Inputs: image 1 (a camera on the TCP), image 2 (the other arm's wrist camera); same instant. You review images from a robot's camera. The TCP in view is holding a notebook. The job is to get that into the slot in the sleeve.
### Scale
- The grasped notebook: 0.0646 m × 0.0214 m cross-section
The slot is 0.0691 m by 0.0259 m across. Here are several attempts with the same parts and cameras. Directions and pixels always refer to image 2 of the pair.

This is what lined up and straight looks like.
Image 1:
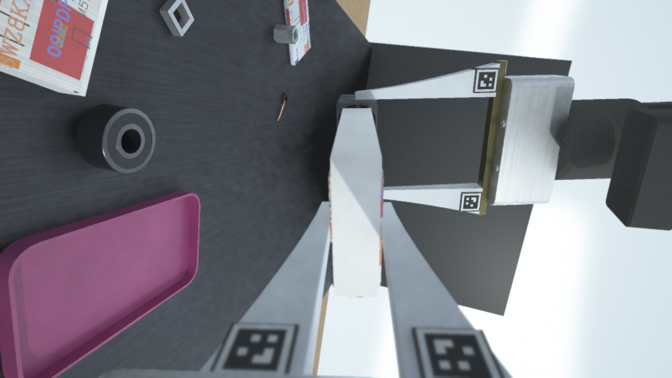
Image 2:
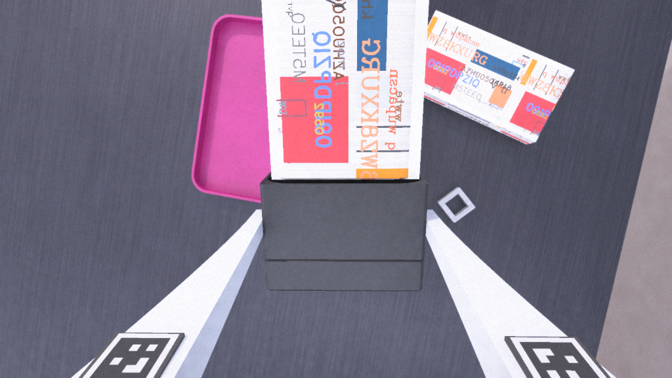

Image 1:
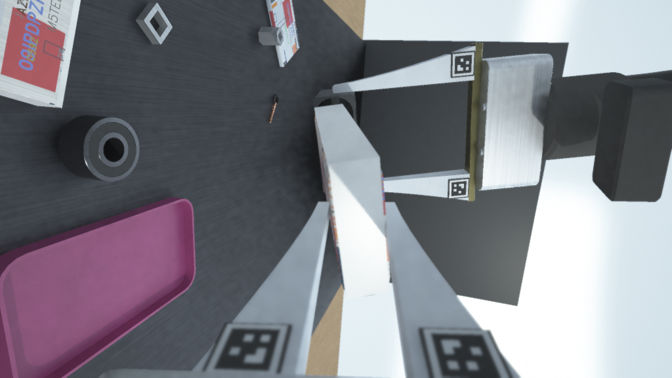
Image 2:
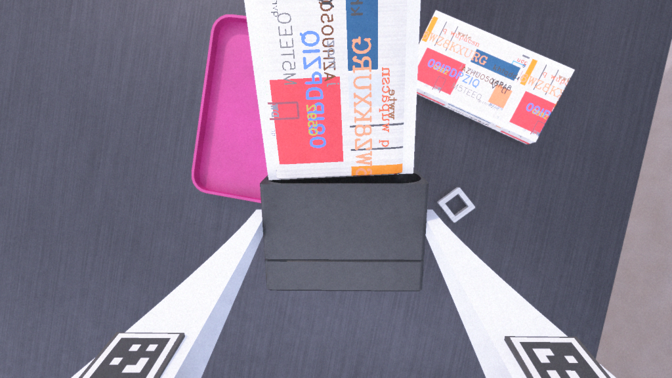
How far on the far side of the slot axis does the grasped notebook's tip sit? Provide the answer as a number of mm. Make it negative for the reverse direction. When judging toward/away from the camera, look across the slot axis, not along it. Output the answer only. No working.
3

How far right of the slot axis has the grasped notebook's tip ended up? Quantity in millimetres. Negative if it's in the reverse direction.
-2

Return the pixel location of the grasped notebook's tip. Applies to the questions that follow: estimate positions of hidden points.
(339, 169)

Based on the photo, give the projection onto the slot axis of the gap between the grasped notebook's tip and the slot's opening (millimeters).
3 mm

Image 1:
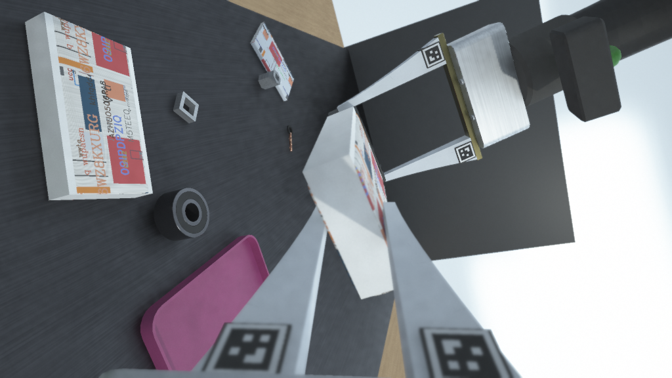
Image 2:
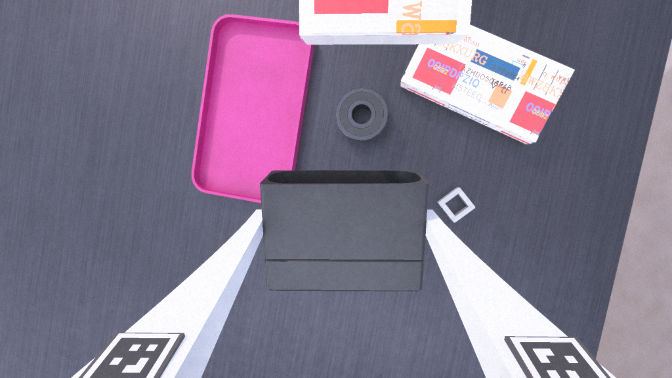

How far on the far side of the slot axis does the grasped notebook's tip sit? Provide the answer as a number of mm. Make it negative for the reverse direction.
-3

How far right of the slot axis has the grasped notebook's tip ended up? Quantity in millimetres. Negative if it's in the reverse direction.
15

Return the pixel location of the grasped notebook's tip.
(380, 39)

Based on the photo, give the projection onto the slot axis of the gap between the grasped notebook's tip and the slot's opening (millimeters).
58 mm

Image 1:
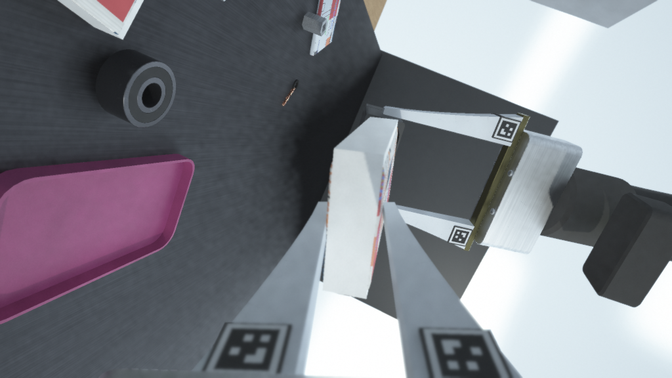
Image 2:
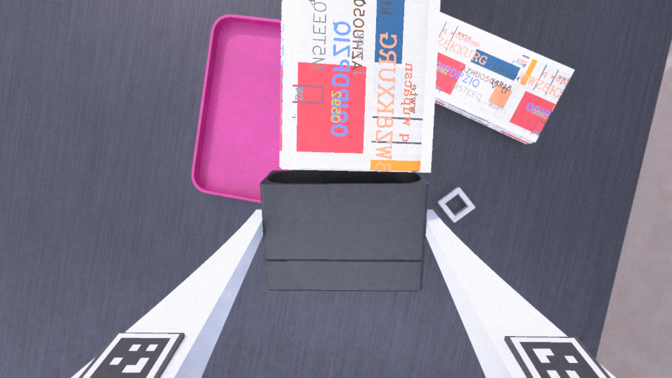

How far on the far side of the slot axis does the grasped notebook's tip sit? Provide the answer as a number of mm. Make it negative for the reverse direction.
-4

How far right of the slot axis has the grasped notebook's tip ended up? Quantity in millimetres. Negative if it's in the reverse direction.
4

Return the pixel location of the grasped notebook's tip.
(352, 169)

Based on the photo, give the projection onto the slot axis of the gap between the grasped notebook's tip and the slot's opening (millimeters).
4 mm

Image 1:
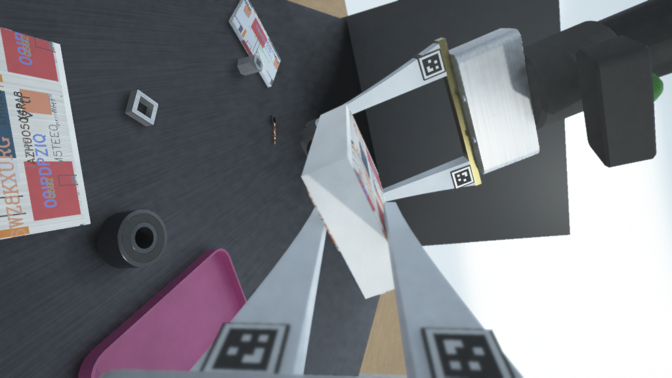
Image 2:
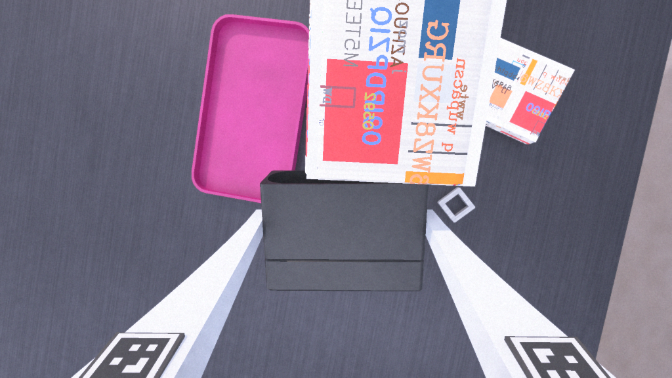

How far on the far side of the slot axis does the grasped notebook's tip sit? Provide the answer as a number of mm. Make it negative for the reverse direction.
-18

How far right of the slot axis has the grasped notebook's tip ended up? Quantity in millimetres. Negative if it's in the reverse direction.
18

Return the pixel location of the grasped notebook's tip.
(386, 176)

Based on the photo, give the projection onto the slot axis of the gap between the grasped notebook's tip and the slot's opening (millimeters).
5 mm

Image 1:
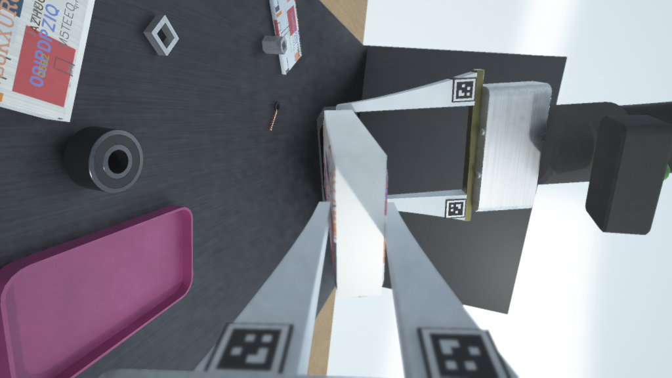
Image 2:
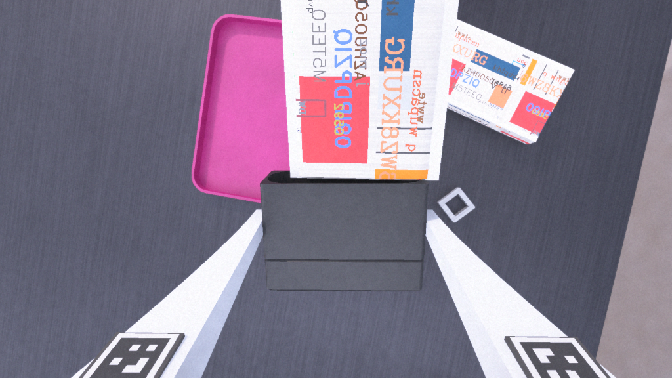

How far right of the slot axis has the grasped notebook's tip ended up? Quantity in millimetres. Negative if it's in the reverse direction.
8

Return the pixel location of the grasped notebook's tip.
(362, 171)

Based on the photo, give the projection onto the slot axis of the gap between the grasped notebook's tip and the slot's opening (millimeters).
2 mm
